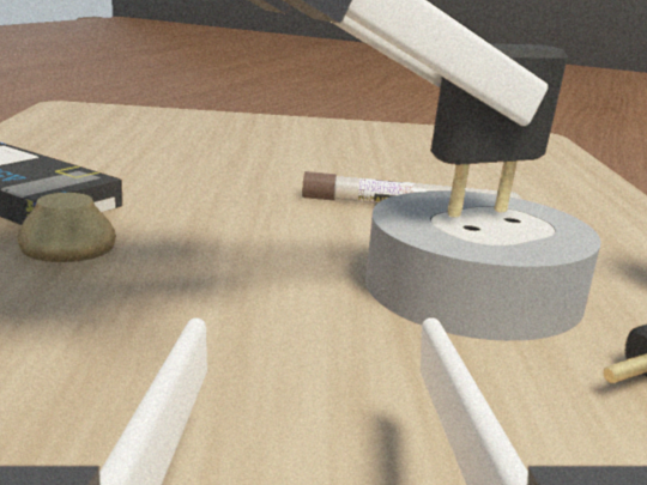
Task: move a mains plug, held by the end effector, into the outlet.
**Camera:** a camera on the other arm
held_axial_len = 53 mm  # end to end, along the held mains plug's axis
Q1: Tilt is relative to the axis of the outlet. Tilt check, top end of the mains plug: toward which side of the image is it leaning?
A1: Right
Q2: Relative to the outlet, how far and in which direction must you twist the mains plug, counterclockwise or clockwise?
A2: Twist it 8° counterclockwise.
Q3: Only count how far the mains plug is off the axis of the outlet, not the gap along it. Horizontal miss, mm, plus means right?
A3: -5.4 mm
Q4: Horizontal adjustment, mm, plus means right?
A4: 5.4 mm
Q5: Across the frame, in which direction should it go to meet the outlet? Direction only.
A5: right
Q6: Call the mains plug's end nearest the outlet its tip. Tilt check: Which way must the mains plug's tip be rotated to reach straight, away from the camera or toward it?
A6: The tip must be rotated 2° toward the camera.
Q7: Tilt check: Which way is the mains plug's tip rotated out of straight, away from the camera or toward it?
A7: The tip is rotated 2° away from the camera.
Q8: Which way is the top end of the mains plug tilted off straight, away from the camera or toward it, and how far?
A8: Toward the camera, 2 degrees
